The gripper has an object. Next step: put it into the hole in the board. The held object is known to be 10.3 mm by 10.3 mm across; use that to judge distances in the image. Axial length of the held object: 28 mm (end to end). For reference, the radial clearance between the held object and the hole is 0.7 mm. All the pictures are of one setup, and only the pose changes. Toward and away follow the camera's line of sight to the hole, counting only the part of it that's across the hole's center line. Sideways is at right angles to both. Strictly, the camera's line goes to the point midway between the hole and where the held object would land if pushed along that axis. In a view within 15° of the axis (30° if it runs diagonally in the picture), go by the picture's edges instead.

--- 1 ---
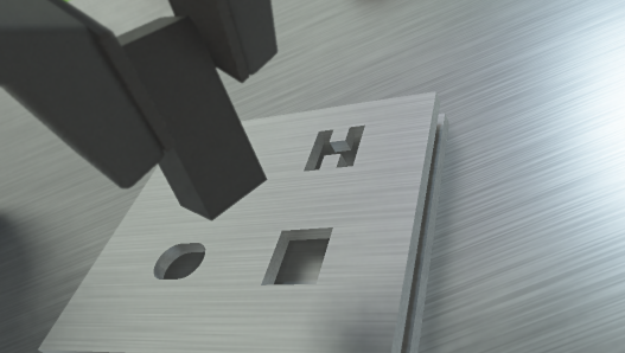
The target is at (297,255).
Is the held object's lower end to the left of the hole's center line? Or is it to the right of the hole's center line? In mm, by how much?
left, 3 mm
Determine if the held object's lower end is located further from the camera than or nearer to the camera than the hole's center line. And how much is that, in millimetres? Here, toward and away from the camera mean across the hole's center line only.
nearer, 3 mm
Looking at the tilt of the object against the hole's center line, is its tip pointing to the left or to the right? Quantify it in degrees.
left, 11 degrees
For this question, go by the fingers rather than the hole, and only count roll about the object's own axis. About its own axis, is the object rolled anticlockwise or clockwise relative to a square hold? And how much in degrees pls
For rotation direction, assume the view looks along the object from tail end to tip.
anticlockwise, 1 degree
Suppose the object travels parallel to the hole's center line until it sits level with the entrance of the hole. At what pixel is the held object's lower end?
(293,276)

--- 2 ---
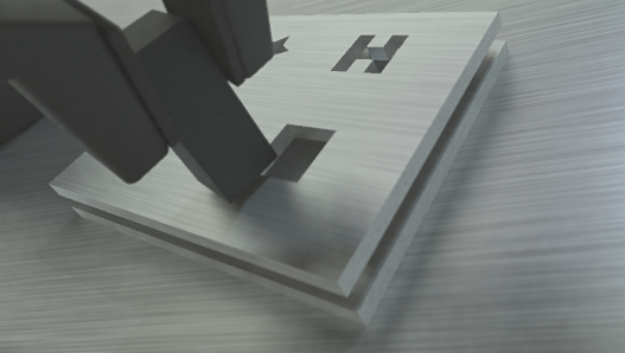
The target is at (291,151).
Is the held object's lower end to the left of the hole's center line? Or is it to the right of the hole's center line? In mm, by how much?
left, 9 mm
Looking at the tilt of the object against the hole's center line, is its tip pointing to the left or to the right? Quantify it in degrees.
right, 1 degree
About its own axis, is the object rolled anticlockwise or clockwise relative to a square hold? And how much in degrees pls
clockwise, 4 degrees
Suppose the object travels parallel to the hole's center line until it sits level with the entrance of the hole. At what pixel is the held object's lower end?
(242,176)

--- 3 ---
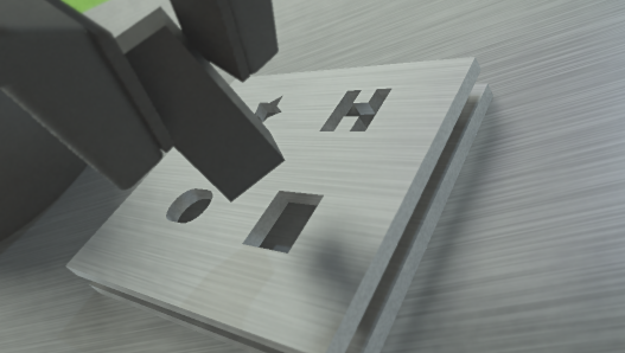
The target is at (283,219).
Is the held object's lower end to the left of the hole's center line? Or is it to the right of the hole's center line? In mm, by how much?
right, 2 mm
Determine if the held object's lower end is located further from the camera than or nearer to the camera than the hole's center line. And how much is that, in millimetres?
0 mm
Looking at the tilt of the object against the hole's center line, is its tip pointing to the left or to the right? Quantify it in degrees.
right, 3 degrees
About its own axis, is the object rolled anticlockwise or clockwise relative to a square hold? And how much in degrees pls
clockwise, 25 degrees
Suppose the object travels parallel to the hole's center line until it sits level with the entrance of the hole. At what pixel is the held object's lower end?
(290,211)

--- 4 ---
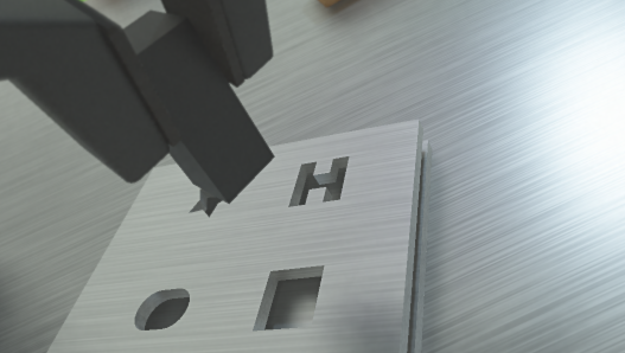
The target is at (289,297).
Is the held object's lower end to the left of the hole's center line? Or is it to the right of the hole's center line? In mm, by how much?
right, 6 mm
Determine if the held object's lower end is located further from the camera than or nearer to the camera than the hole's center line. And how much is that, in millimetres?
further, 4 mm
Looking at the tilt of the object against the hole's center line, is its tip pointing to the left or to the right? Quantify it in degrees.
left, 2 degrees
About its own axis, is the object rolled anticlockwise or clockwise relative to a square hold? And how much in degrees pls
0 degrees
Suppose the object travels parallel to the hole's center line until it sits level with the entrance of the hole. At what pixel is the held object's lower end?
(303,261)

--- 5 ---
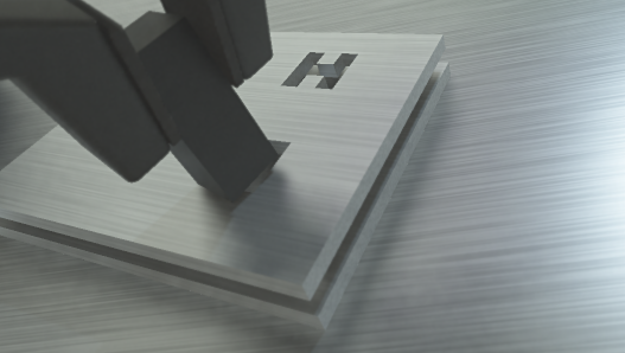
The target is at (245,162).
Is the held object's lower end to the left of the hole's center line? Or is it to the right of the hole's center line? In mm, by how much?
left, 2 mm
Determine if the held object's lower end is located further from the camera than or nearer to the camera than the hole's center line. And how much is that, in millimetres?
nearer, 2 mm
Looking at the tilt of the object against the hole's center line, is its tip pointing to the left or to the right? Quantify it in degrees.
right, 8 degrees
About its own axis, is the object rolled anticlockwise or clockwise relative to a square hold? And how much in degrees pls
0 degrees
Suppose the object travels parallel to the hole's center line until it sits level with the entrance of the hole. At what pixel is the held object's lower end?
(240,174)

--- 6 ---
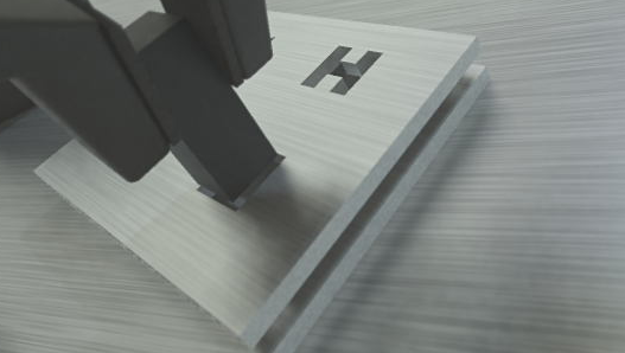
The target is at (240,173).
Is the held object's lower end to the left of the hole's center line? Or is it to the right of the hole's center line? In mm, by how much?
0 mm
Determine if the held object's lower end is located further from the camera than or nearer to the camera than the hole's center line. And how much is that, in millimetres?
0 mm
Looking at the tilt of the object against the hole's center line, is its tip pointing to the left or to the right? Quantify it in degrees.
0 degrees
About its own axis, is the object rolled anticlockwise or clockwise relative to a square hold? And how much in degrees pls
0 degrees
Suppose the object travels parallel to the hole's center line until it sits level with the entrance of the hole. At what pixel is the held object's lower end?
(240,173)

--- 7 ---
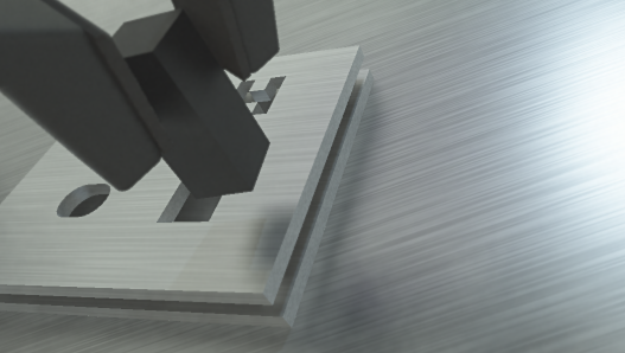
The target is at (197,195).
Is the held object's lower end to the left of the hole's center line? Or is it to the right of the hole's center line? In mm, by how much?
right, 7 mm
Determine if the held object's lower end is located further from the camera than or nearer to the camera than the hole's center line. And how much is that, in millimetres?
nearer, 12 mm
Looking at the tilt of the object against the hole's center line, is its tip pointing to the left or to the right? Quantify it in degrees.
0 degrees
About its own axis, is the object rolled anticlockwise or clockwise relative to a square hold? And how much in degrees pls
anticlockwise, 31 degrees
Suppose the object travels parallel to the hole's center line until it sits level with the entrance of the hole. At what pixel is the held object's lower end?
(257,202)

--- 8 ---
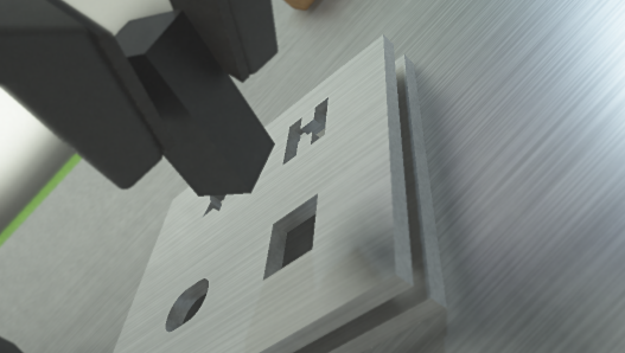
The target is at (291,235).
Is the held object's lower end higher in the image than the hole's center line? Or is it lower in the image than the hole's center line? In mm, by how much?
higher, 4 mm
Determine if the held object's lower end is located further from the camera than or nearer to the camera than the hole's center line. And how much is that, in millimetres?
further, 3 mm
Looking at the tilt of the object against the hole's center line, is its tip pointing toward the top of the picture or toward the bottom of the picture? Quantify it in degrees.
down, 14 degrees
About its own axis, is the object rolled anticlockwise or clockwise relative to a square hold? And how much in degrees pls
anticlockwise, 25 degrees
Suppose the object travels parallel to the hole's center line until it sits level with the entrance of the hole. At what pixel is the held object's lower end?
(299,210)
